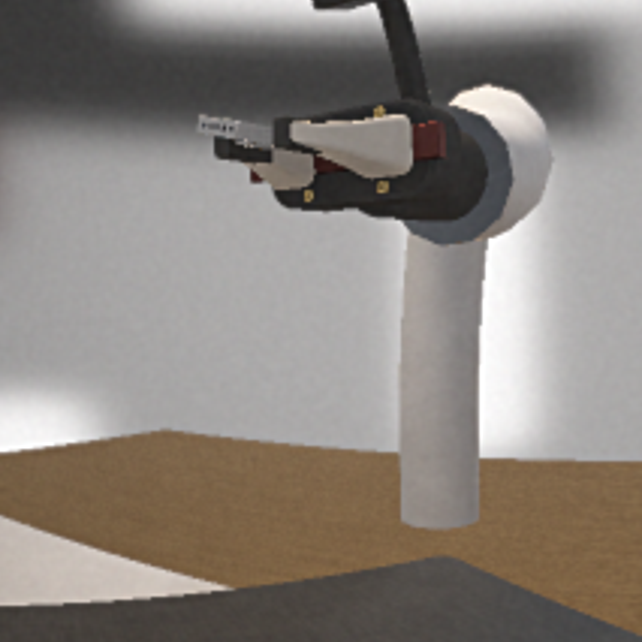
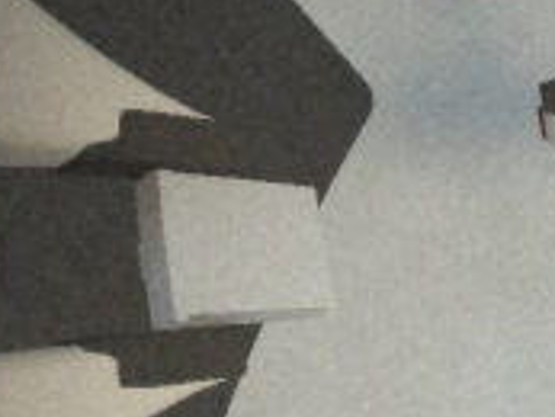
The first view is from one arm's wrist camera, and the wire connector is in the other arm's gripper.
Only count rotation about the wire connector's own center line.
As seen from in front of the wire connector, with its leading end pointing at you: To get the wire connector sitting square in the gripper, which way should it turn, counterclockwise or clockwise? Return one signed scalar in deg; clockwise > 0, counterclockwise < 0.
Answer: -14

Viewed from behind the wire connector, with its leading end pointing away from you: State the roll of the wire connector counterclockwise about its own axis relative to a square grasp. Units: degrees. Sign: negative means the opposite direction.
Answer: 14

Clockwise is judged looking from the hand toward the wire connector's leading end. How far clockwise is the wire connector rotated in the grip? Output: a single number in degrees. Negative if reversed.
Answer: -14

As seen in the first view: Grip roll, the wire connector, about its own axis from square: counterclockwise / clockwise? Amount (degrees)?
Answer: clockwise, 14 degrees

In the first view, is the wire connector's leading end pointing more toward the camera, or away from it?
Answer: toward
